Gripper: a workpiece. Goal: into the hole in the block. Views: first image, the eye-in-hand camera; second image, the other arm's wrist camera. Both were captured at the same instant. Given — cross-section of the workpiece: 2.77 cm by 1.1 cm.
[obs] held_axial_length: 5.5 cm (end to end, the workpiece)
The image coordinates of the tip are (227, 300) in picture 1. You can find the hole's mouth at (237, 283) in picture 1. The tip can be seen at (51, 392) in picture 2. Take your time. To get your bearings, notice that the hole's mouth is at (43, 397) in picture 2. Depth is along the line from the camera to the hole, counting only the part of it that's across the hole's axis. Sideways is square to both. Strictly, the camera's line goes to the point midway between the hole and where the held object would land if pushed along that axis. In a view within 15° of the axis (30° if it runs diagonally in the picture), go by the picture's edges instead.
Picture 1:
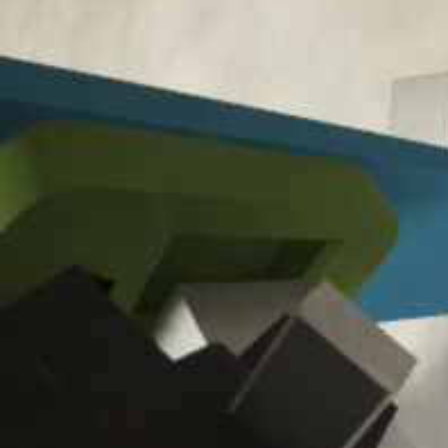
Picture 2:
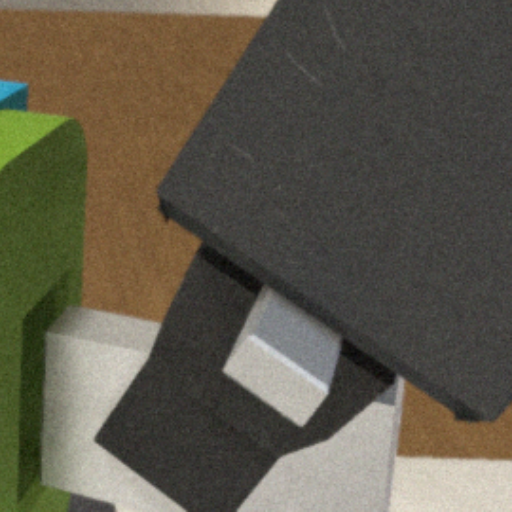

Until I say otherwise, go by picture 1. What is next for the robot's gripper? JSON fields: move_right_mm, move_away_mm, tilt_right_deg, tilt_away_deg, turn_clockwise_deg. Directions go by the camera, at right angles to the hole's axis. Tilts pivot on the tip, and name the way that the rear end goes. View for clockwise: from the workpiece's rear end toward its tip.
{"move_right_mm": 3.0, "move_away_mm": 0.3, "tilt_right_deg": 0, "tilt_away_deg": 0, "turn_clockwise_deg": 0}
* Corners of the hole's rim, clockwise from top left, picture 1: (176, 243), (334, 246), (286, 313), (133, 324)
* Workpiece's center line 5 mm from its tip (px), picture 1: (240, 324)
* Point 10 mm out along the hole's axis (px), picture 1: (263, 329)
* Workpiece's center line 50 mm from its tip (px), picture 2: (358, 465)
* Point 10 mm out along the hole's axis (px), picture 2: (98, 410)
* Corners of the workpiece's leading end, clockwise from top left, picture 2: (63, 310), (58, 447), (38, 476), (43, 333)
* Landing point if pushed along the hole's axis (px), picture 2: (39, 389)
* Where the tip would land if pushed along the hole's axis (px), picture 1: (222, 291)
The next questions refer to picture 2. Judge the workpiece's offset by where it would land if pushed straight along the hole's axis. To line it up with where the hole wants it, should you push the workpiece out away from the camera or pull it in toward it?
Push out
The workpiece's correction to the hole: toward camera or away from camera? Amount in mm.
Away from camera, 2.8 mm.
